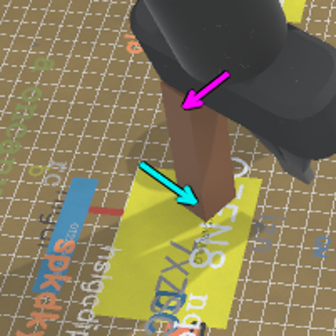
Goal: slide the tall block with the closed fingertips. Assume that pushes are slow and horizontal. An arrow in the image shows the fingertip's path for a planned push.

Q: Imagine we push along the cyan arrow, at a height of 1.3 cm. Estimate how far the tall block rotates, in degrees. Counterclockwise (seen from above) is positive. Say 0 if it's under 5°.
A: 60
